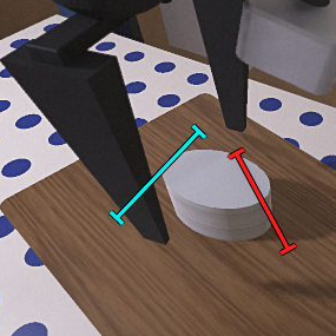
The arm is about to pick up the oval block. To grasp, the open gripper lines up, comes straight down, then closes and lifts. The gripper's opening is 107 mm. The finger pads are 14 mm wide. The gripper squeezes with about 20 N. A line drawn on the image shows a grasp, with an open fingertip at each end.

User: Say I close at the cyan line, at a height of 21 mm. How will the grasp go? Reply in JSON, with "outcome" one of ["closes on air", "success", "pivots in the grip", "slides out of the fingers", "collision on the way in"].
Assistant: {"outcome": "closes on air"}
